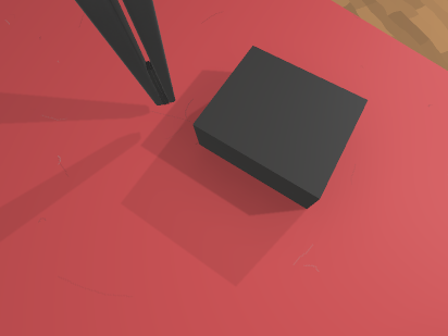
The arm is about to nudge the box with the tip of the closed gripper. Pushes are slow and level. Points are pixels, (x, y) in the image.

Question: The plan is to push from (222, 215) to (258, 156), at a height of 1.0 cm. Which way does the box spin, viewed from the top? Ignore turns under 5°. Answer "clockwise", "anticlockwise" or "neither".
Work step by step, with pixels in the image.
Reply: In the image, it goes mostly up.
The center of mass is at (278, 123). Projected to the push's height, it's at (277, 127).
The push's line passes through the center of mass.
Pushing up, through the center of mass, slides it with almost no turn.
Answer: neither
